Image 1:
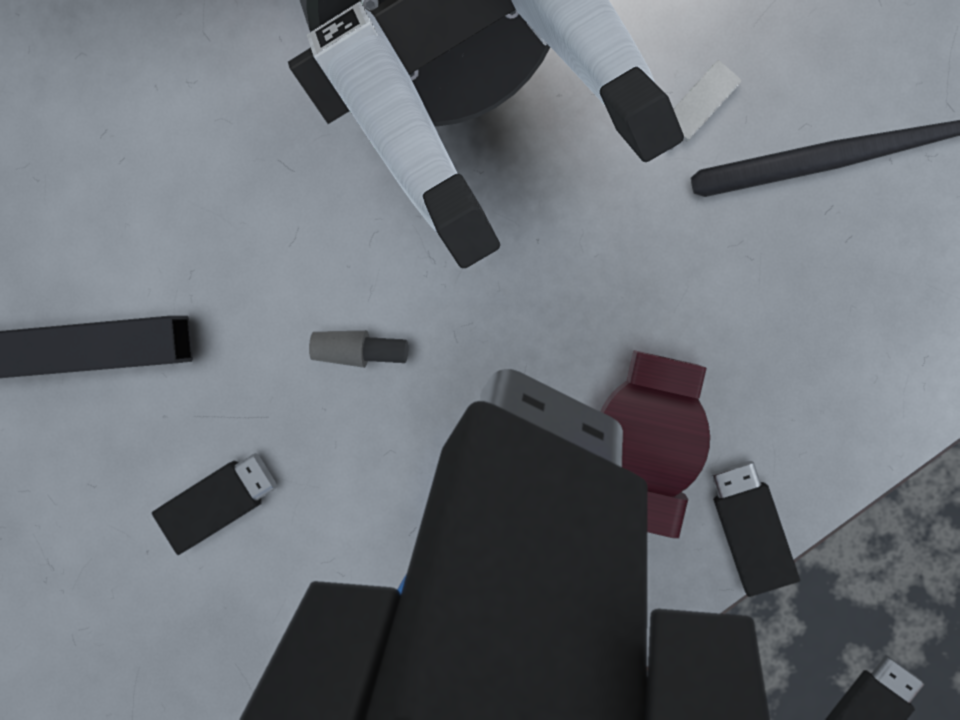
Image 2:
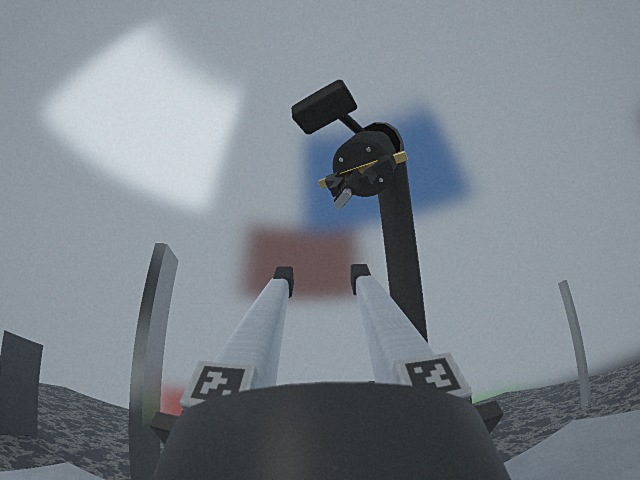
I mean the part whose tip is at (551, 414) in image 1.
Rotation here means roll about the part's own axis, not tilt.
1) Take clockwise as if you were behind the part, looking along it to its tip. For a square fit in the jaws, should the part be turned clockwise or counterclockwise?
Counterclockwise
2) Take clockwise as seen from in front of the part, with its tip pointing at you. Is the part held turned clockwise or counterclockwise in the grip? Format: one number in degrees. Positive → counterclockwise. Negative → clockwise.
31
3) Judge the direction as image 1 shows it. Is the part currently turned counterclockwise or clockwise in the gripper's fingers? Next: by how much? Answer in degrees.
Clockwise, 31 degrees
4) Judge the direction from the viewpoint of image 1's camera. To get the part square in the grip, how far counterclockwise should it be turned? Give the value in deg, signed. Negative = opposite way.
31
